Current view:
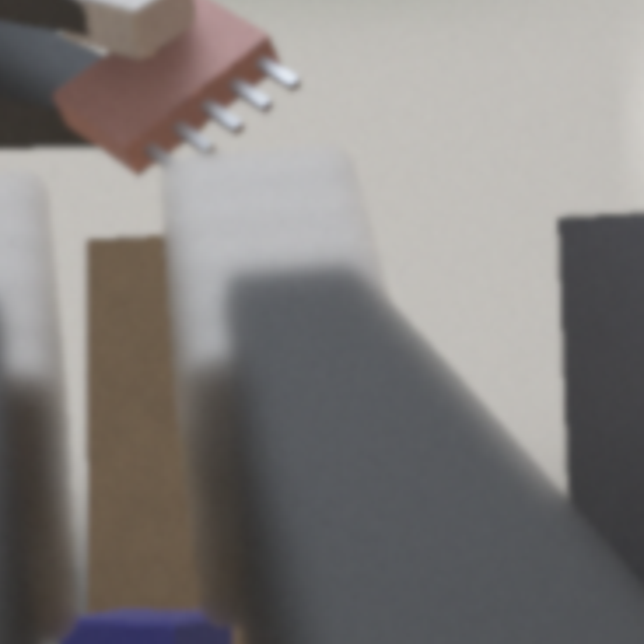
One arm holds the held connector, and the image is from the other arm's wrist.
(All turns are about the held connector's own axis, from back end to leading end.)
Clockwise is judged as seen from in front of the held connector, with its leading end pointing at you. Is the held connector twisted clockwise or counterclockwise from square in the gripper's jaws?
counterclockwise
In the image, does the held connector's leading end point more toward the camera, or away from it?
toward
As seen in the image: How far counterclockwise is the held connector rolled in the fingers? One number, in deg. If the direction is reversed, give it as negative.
18
